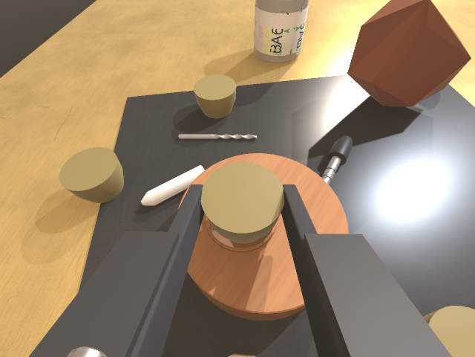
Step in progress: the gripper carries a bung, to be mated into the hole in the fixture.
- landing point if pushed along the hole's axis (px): (243, 218)
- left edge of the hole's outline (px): (207, 215)
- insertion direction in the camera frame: [0.04, 0.59, 0.80]
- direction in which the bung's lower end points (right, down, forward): [0.05, 0.60, 0.80]
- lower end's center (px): (243, 218)
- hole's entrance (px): (240, 214)
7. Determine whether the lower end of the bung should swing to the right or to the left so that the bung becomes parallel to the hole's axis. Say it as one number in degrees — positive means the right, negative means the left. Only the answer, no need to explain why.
-0.1
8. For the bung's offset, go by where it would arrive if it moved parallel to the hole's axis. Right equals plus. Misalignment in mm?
1 mm
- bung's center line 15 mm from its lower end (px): (242, 202)
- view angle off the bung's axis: 26.9°
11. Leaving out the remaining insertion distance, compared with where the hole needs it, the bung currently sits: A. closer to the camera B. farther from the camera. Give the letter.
A
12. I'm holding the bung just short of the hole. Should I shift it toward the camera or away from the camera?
I should shift it away from the camera.
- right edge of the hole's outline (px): (274, 214)
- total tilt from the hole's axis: 0.3°
